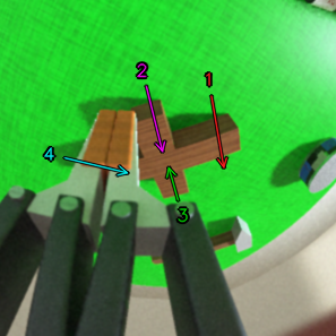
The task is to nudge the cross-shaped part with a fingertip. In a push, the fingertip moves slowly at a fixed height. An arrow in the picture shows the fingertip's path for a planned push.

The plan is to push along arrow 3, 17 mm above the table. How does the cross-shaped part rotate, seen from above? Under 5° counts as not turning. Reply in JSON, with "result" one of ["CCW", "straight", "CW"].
{"result": "straight"}
